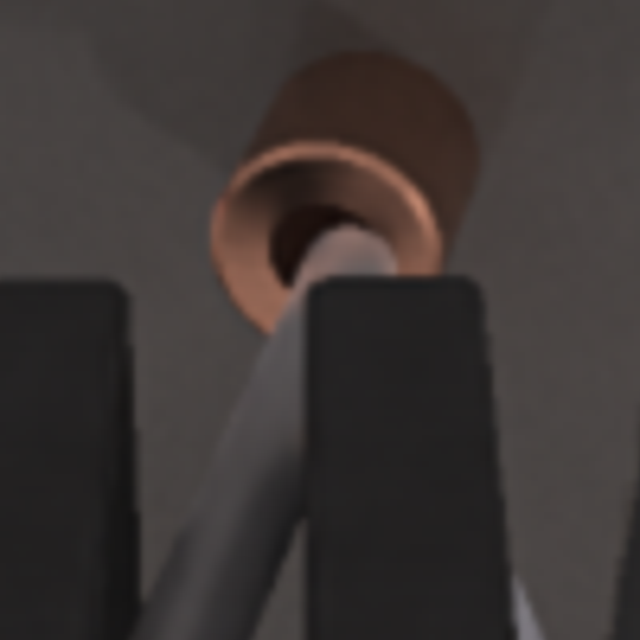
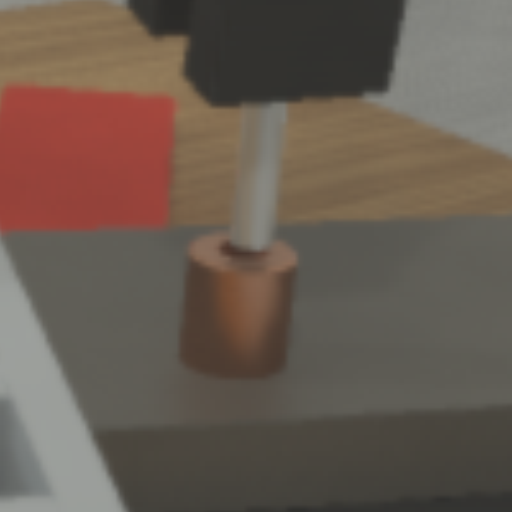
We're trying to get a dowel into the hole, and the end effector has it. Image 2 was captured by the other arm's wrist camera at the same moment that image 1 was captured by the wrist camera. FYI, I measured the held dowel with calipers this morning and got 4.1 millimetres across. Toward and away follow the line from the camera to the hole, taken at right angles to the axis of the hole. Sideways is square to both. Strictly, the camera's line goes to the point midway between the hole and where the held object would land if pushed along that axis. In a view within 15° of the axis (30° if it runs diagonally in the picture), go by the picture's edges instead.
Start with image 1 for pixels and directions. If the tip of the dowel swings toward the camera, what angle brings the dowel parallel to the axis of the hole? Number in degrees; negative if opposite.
0
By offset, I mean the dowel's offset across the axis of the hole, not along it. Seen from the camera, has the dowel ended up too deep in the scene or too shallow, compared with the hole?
Too shallow
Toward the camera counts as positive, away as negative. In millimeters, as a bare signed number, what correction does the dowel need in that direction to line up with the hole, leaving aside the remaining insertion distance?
-0.6
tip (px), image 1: [351, 270]
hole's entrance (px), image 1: [323, 255]
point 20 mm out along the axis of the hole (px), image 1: [222, 476]
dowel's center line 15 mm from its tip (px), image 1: [280, 434]
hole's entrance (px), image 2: [243, 250]
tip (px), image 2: [251, 242]
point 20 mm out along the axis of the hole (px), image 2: [262, 44]
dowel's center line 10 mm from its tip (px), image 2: [261, 139]
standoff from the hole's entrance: 1.3 mm
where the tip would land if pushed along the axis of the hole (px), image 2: [250, 255]
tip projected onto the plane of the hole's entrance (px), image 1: [357, 256]
